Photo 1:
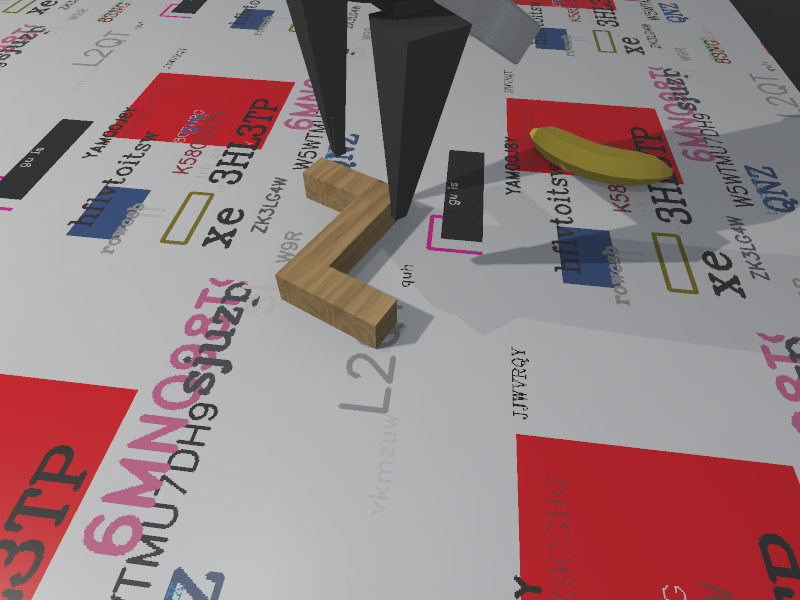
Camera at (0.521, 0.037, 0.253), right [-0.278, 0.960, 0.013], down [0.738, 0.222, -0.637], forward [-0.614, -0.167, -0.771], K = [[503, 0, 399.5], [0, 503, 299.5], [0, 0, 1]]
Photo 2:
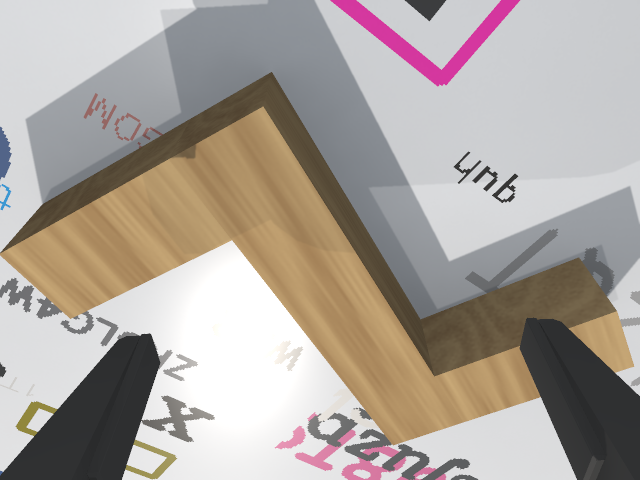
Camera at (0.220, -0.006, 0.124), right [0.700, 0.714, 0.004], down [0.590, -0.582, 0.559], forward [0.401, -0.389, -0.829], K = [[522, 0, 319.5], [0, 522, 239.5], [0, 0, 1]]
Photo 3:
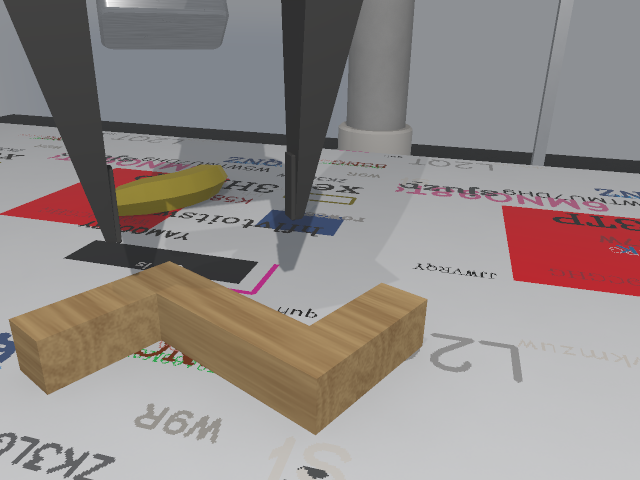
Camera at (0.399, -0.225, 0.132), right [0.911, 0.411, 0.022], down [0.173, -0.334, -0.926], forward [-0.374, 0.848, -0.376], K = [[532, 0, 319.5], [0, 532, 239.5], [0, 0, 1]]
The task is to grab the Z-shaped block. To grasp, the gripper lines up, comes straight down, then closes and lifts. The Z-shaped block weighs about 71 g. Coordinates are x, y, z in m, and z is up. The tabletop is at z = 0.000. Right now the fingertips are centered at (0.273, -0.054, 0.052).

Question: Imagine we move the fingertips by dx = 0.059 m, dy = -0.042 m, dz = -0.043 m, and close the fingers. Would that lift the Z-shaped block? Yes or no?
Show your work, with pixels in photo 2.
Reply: Open fingertips: (259, 406) and (466, 398)
Their height above the table: 0.009 m
Way in: clear.
The fingers overlap it by 0.015 m from their tips.
They only catch its edge, so the first finger pushes it aside.
Answer: No

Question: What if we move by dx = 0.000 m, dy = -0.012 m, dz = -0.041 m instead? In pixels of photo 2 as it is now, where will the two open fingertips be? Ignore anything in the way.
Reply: (168, 259) and (431, 247)

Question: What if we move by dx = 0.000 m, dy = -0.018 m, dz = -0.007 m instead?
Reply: (116, 366) and (440, 353)

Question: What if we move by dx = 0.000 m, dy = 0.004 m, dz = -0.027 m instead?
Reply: (195, 255) and (498, 242)

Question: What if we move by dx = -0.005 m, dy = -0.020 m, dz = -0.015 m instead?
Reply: (103, 332) and (413, 319)

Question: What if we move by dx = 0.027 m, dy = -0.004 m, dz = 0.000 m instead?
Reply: (245, 419) and (571, 408)

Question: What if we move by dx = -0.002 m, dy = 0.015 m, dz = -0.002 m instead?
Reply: (201, 294) and (587, 278)

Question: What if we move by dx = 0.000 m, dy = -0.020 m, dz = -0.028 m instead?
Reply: (138, 304) and (415, 293)
